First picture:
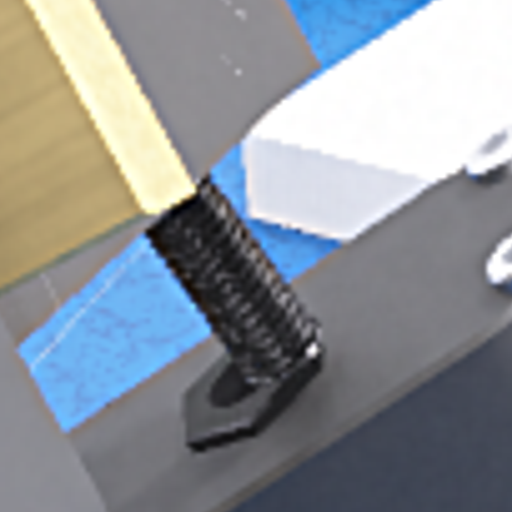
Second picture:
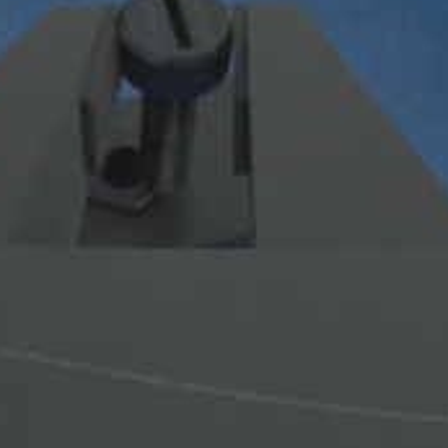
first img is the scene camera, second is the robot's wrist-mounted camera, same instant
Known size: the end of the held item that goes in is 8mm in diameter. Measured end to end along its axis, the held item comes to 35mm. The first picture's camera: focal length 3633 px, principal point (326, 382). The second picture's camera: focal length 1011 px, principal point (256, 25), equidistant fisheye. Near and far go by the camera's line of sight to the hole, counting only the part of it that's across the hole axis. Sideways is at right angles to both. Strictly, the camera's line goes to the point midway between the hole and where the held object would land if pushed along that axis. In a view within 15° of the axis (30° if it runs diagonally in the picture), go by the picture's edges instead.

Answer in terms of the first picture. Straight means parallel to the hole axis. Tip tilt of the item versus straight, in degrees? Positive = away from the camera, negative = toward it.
+3°
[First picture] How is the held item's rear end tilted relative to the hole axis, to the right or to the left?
Right
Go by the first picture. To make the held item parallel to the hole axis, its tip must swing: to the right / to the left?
Right
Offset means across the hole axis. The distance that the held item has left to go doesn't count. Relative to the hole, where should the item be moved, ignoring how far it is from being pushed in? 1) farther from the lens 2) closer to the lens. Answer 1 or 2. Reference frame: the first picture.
1
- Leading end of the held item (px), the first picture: (285, 356)
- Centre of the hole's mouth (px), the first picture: (245, 374)
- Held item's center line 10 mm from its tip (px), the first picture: (225, 273)
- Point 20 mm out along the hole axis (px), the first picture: (106, 218)
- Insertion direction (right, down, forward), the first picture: [0.59, 0.68, 0.43]
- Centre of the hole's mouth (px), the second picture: (124, 167)
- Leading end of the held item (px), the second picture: (163, 177)
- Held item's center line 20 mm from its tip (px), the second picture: (170, 93)
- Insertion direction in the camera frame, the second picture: [-0.02, 0.70, 0.71]
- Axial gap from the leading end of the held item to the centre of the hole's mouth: 1.5 mm
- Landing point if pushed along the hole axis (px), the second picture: (163, 183)
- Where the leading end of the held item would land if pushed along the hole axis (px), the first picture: (295, 368)
